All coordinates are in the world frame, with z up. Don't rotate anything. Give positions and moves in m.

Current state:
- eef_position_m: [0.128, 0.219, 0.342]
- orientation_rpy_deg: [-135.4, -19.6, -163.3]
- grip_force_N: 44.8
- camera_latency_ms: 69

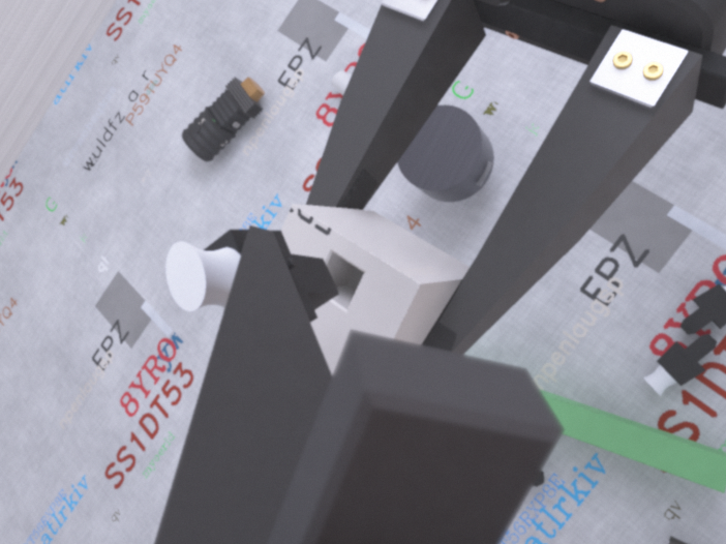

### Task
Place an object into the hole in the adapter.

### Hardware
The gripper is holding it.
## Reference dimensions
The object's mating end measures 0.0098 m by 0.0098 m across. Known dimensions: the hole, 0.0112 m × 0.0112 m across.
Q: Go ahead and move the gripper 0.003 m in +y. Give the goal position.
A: [0.128, 0.222, 0.342]
